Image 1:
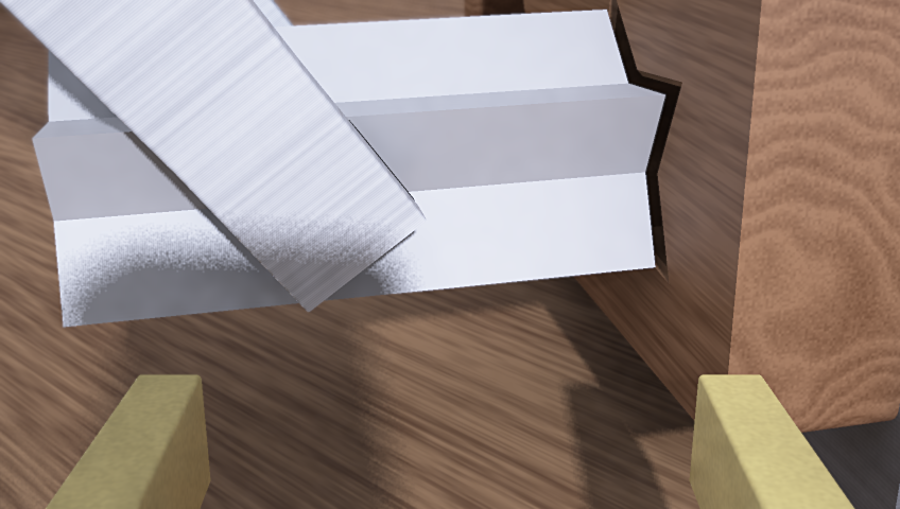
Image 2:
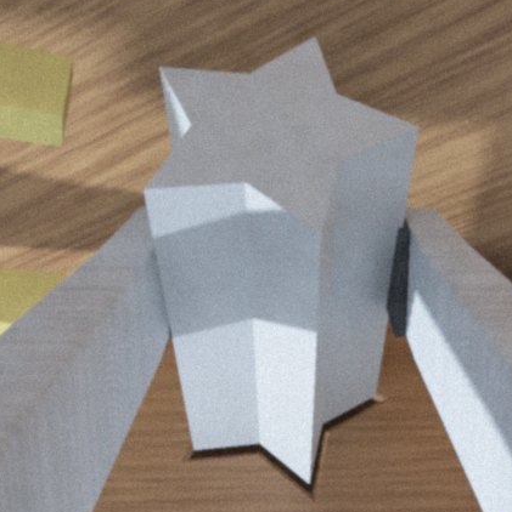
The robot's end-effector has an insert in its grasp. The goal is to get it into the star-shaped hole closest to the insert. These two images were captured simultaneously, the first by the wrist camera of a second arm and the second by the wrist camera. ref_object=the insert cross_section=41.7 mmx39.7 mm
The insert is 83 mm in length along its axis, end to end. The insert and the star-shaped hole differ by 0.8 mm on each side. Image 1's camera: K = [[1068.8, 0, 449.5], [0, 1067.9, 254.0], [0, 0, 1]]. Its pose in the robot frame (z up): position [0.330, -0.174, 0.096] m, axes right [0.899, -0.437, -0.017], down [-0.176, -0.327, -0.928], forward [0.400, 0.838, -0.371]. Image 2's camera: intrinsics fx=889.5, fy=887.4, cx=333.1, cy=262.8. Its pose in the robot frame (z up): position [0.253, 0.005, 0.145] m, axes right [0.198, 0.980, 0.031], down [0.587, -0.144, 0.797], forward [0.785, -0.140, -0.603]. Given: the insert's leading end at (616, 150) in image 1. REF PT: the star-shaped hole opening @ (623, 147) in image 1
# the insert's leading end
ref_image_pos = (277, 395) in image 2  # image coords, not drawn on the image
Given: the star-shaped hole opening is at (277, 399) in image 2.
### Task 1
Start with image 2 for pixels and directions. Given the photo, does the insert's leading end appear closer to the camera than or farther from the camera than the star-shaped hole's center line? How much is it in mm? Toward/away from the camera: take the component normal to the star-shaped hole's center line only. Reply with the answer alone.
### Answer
0.3 mm farther
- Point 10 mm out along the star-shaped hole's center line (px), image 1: (562, 152)
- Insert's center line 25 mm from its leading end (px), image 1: (461, 162)
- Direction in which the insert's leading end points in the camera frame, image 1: [0.98, -0.09, 0.19]
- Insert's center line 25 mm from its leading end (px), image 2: (276, 335)
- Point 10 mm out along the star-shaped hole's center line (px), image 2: (277, 377)
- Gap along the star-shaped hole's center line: 1.1 mm
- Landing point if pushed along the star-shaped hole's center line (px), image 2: (277, 398)
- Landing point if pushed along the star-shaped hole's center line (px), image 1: (623, 149)
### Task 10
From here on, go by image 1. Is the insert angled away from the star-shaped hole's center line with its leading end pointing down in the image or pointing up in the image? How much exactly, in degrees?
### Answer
0 degrees
